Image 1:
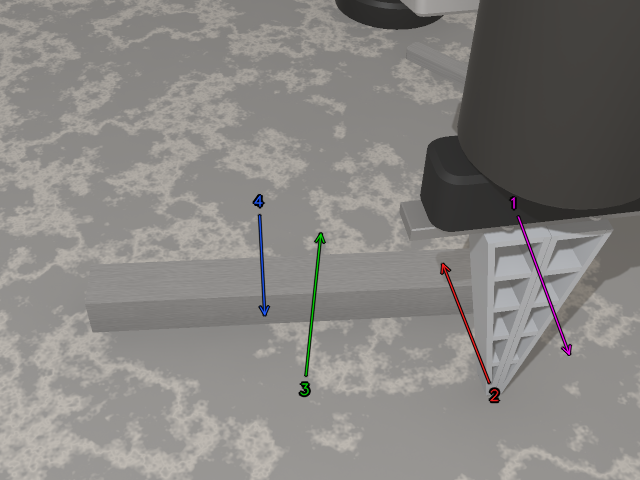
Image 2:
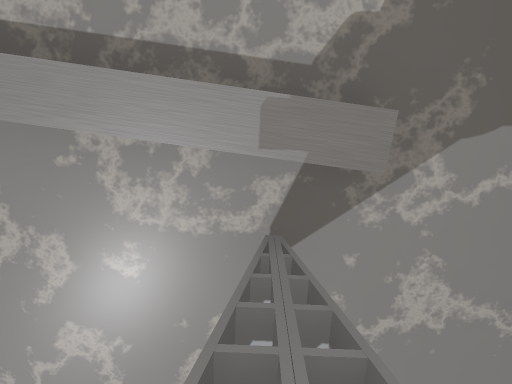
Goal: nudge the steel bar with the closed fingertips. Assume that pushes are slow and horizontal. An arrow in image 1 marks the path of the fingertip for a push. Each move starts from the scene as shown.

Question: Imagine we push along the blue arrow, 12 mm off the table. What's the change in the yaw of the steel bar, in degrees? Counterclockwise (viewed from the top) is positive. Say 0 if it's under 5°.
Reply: 18

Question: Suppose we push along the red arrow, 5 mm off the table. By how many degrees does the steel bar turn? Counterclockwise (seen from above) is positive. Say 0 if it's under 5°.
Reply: 17
